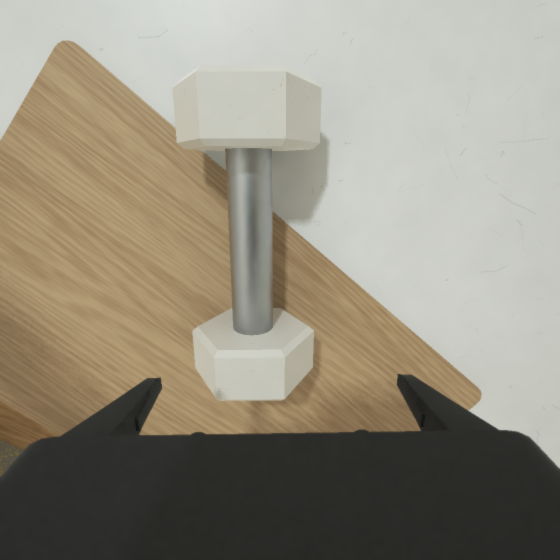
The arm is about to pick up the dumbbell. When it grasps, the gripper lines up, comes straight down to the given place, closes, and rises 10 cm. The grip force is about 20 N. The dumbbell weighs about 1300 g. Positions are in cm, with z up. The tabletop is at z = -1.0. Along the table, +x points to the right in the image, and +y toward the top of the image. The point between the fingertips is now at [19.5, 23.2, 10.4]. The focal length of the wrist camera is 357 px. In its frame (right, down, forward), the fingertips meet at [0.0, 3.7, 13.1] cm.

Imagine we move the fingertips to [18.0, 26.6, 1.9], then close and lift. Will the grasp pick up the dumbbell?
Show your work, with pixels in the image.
Open fingertips: [176, 243] and [328, 241]
Their height above the table: 2.9 cm
Way in: clear.
The fingers overlap it by 1.5 cm from their tips.
Width at the pads: 2.4 cm
Once gripped, the pads press on it head-on.
Weight: about 1300 g
Center of mass: [251, 244], 0.0 cm horizontally from the middle of where it's gripped
The pads can hold that.
Answer: Yes

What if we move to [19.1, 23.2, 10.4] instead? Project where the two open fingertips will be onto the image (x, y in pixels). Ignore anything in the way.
[150, 382] and [385, 379]

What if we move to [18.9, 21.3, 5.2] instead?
[185, 356] and [350, 354]

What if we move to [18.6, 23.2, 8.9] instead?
[151, 360] and [362, 357]

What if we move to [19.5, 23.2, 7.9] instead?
[179, 348] and [378, 345]

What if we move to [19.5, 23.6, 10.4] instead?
[160, 372] and [398, 368]

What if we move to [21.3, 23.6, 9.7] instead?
[213, 363] and [437, 359]

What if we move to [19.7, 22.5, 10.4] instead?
[168, 399] and [399, 395]

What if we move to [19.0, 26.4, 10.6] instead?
[133, 303] and [391, 299]
